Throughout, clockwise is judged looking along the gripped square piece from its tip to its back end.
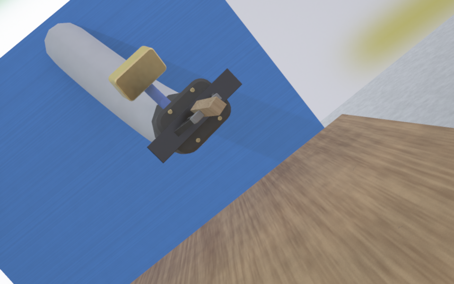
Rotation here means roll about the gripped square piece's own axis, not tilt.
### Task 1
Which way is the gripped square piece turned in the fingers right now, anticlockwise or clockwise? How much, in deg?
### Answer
anticlockwise, 11°

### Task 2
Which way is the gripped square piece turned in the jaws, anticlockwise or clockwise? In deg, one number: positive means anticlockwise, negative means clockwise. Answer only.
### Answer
11

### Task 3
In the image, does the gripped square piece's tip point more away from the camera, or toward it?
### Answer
toward
